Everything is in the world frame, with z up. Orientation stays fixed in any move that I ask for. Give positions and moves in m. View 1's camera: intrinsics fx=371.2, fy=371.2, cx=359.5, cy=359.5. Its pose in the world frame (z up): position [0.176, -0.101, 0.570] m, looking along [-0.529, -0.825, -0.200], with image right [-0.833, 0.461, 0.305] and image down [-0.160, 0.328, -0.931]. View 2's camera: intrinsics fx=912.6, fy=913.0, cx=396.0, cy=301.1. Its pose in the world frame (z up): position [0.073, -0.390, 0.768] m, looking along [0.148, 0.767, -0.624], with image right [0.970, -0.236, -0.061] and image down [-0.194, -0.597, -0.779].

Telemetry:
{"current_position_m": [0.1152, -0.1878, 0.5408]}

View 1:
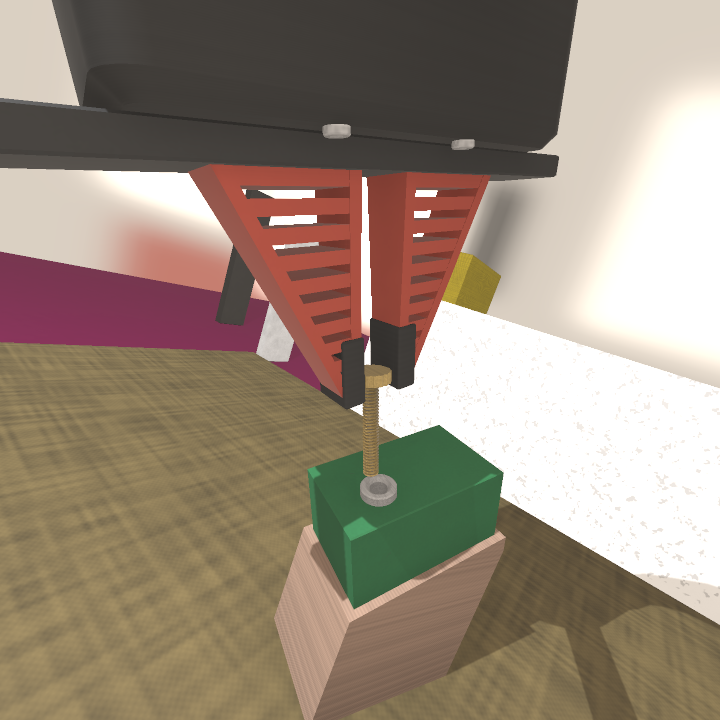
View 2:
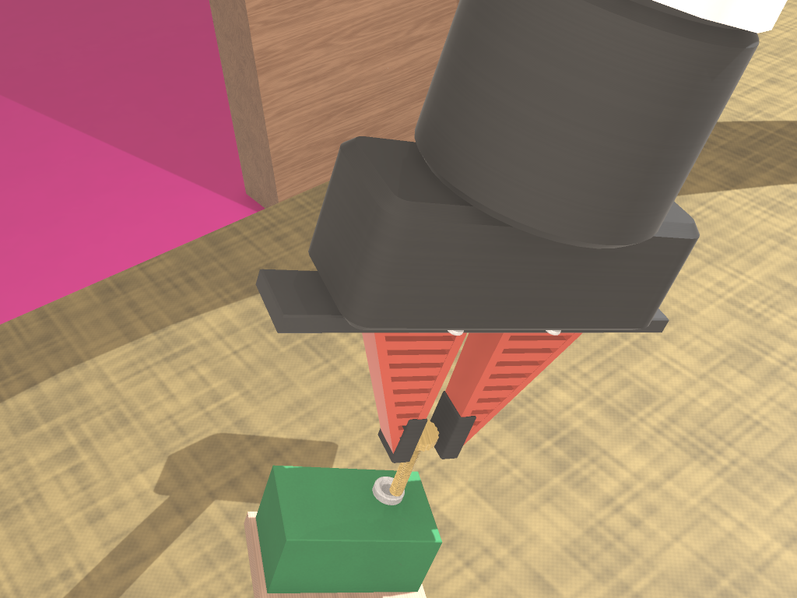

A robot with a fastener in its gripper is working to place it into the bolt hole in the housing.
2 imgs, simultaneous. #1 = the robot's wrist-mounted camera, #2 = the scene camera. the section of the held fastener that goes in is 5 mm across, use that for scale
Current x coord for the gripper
0.1152 m
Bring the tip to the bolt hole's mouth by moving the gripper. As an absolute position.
[0.1138, -0.1840, 0.5389]
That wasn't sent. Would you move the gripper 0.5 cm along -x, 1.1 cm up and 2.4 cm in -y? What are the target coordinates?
[0.1102, -0.2118, 0.5518]
